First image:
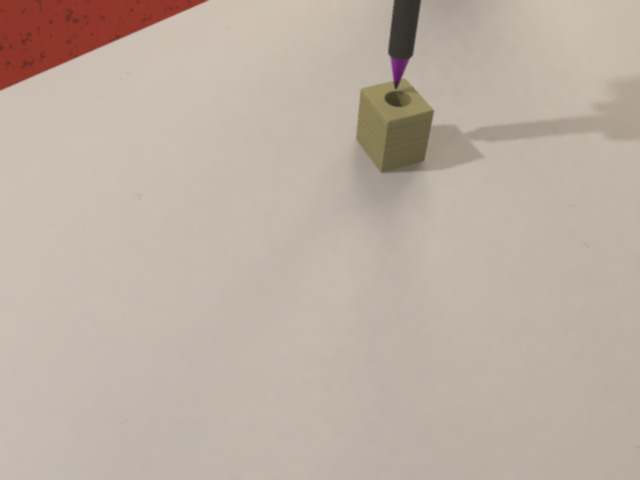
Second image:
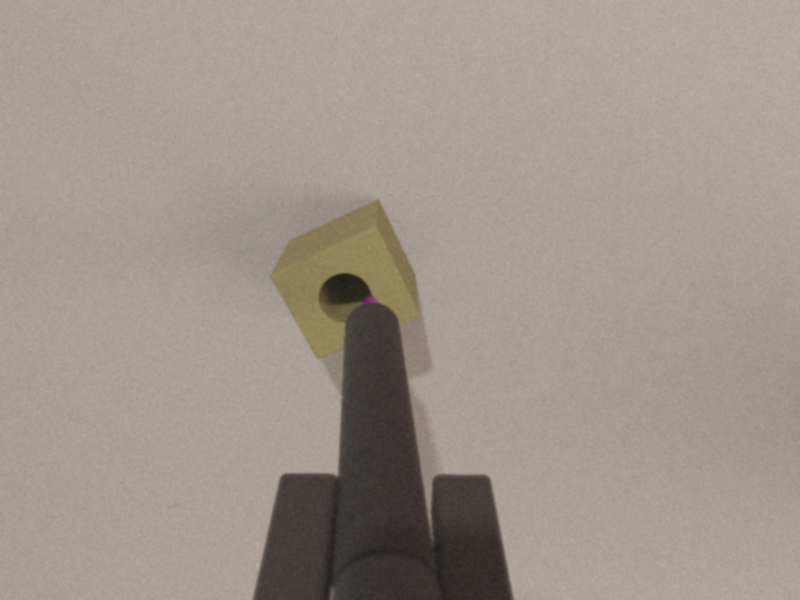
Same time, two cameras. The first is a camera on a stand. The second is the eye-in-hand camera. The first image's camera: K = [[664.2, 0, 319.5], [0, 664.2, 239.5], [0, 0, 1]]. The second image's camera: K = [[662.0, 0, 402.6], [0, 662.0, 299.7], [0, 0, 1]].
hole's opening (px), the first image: [398, 98]
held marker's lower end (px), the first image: [395, 88]
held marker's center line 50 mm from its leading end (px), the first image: [406, 5]
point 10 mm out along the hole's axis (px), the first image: [400, 84]
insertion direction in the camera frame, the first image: [-0.03, 0.67, 0.74]
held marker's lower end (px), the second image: [370, 296]
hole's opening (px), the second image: [345, 298]
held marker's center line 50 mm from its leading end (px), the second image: [374, 377]
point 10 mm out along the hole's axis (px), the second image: [343, 311]
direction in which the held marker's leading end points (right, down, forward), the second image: [-0.06, -0.36, 0.93]
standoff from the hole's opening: 2 mm
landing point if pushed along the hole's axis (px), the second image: [370, 294]
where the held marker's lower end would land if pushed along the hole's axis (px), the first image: [395, 91]
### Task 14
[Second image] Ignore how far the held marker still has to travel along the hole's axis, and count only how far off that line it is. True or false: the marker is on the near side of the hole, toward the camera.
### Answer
True
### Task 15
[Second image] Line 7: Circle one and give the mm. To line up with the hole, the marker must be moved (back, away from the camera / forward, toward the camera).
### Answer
Back, away from the camera, 2 mm
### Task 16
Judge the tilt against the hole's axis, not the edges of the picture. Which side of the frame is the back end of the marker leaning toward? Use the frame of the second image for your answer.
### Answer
Right
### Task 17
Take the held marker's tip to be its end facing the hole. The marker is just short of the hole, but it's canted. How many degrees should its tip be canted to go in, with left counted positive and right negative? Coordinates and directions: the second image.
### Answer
-3°
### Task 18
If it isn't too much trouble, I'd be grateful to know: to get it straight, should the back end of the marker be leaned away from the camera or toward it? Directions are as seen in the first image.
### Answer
Toward
